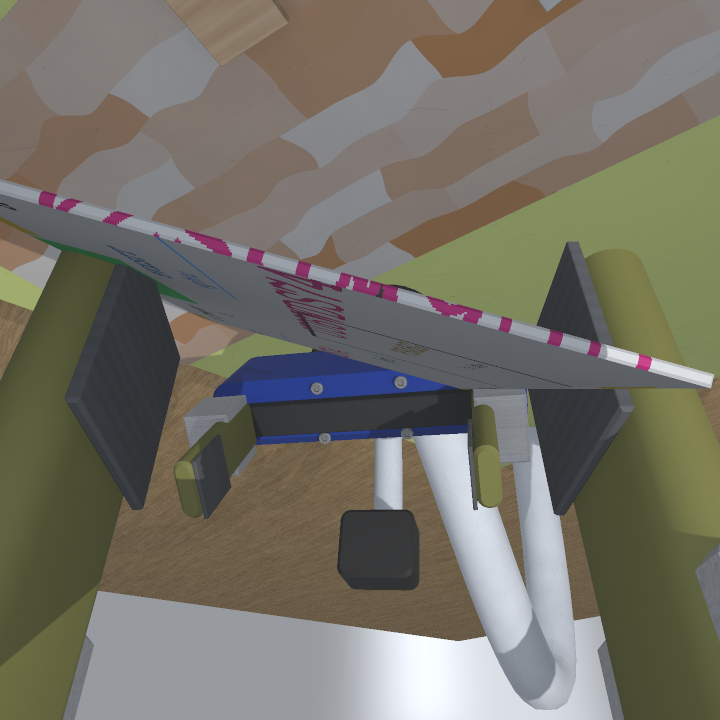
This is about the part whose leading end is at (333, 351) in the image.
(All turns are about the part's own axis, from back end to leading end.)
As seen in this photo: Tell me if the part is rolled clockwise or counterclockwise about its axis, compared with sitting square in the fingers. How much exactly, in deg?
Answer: clockwise, 14°

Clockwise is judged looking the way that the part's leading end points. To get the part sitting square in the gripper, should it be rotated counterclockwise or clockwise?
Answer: counterclockwise

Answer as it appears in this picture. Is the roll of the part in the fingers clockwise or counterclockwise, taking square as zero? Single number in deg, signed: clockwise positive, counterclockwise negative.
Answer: 14

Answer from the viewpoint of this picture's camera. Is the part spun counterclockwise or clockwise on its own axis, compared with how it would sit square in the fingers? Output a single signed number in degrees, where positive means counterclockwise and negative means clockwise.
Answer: -14

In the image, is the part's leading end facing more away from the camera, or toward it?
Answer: away
